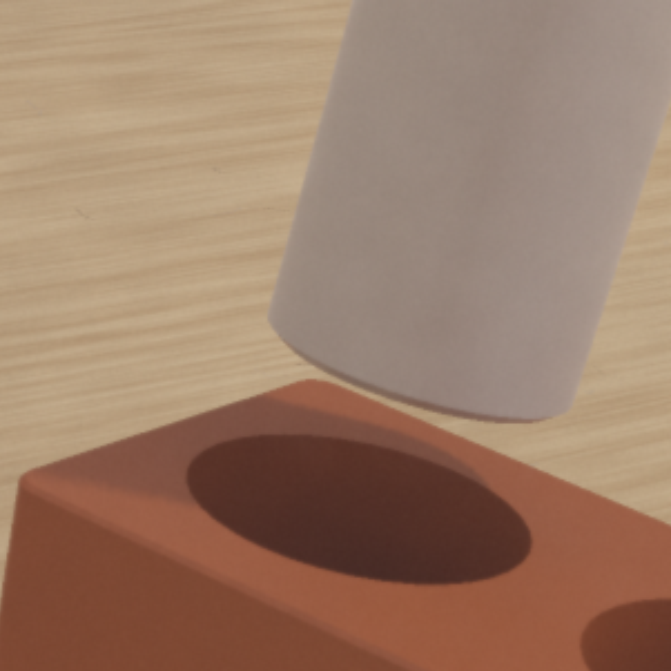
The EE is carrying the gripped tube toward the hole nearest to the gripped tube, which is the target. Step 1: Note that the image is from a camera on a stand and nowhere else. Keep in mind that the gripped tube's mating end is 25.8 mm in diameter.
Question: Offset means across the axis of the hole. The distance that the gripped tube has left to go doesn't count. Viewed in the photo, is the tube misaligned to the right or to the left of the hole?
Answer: Right

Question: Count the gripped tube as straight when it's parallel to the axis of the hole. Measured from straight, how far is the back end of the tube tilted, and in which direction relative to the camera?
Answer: 4°, away from the camera

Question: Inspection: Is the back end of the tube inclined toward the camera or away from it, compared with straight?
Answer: The back end is inclined 4° away from the camera.

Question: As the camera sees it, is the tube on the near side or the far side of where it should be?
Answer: the far side

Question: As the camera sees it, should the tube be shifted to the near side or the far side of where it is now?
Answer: the near side

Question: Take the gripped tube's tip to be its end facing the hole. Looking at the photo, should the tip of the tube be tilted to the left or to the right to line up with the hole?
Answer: To the right.

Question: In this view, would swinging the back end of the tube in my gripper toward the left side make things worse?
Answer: No
